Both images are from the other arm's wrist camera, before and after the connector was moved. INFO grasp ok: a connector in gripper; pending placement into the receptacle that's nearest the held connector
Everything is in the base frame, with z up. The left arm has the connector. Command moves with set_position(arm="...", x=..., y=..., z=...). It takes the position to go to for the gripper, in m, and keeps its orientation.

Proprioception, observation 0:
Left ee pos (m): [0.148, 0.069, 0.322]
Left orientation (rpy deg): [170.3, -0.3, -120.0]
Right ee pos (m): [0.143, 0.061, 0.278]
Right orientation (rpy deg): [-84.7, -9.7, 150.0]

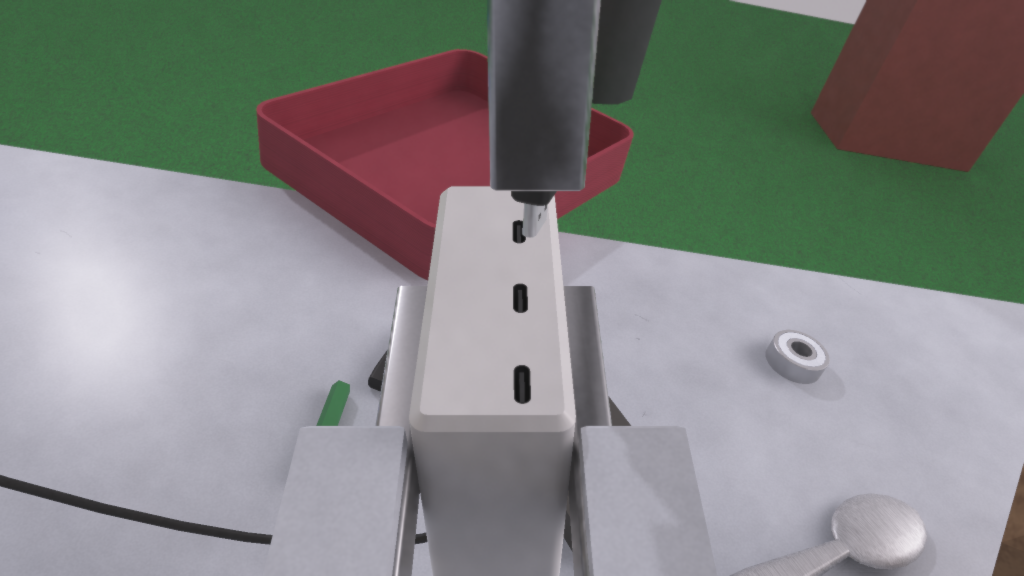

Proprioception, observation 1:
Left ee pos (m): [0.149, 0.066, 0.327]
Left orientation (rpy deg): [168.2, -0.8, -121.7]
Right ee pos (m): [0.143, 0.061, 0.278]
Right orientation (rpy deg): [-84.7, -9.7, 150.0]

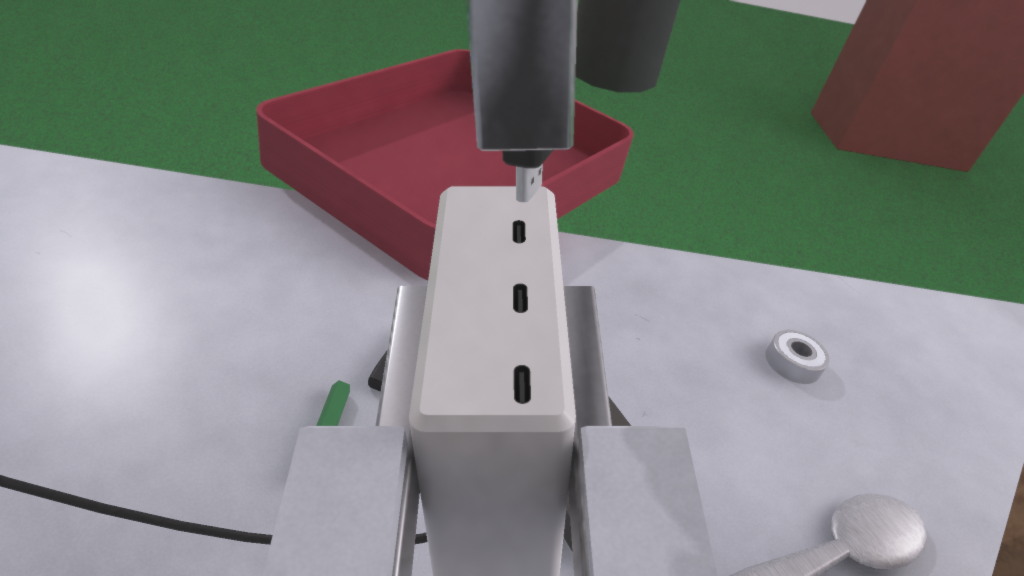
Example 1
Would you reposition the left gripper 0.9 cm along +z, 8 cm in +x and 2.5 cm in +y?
set_position(arm="left", x=0.229, y=0.091, z=0.336)
